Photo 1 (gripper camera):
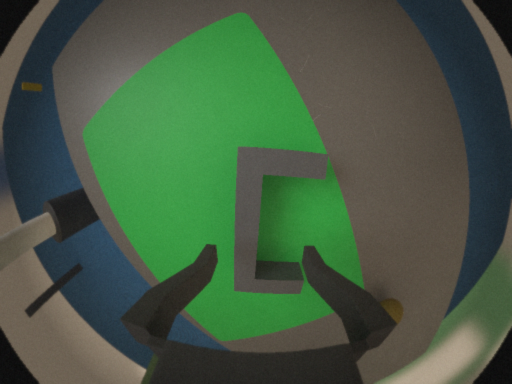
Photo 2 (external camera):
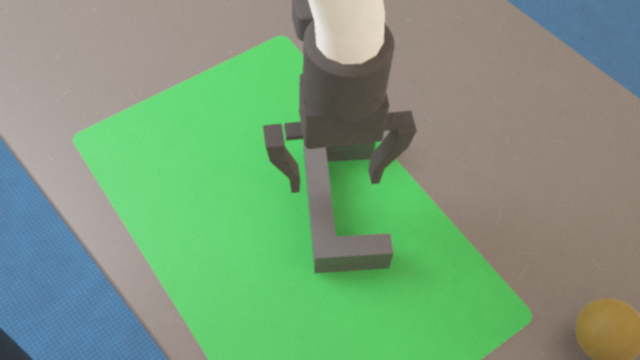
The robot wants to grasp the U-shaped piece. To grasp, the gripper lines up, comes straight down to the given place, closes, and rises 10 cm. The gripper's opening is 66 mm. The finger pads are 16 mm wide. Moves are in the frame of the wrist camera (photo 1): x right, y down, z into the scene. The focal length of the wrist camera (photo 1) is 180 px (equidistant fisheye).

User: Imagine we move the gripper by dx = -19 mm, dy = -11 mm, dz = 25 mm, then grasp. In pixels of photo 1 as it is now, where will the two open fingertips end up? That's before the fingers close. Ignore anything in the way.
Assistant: (201, 231) and (275, 234)

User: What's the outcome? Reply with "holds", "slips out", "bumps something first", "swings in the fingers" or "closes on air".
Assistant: holds

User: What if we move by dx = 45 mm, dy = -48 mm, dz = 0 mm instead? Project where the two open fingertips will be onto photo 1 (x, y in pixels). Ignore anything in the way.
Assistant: (275, 191) and (356, 192)

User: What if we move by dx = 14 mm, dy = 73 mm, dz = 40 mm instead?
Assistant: (241, 302) and (301, 301)

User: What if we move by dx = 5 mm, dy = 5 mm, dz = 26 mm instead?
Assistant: (229, 249) and (301, 249)
